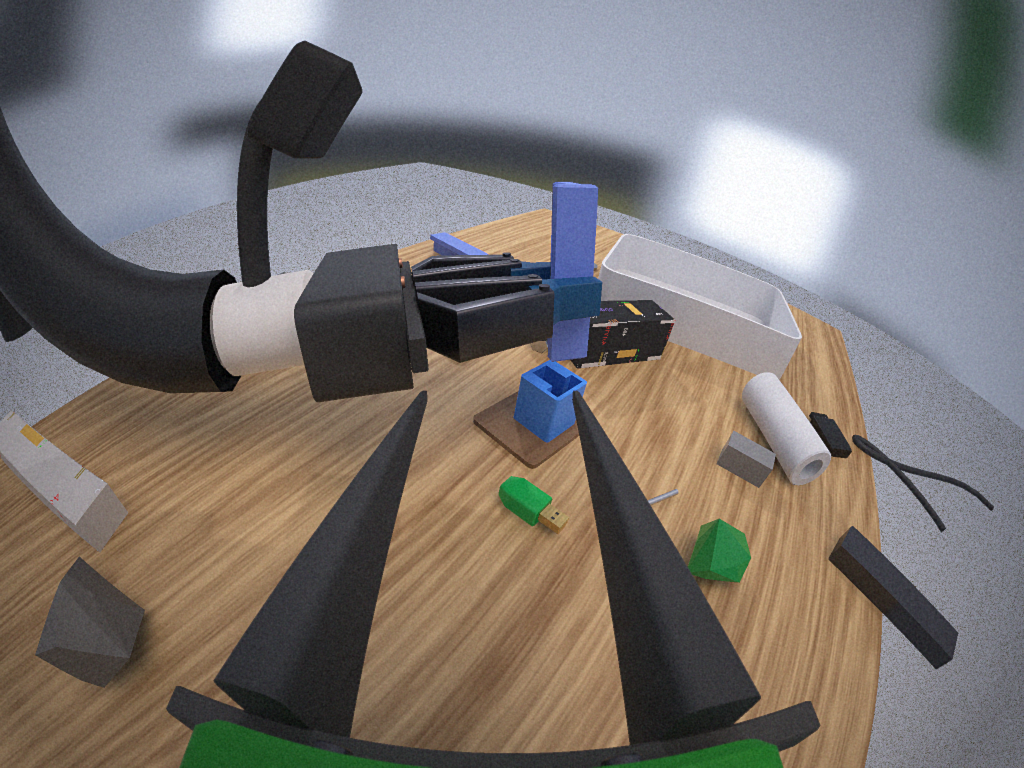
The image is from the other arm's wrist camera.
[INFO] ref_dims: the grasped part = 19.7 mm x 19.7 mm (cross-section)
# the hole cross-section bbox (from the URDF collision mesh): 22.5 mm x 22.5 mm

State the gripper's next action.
Swing the grasped part's tail end 9° to the right and 5° toward the viewer, pivoting on its bottom. Roll it 31° anticlockwise, as seen from its tail end. Shift the grasped part 0.0019 m toward the viewer. Then slide it straight in.
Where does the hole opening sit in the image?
[554, 378]
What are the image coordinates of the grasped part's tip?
[562, 352]
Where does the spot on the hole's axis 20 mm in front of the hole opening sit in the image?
[562, 348]
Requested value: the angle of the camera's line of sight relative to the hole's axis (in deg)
55
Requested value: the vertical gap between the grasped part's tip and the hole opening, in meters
0.0164
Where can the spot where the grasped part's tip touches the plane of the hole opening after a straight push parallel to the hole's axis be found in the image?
[556, 377]
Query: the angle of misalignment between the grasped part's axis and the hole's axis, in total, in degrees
10
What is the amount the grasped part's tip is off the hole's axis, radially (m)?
0.0020
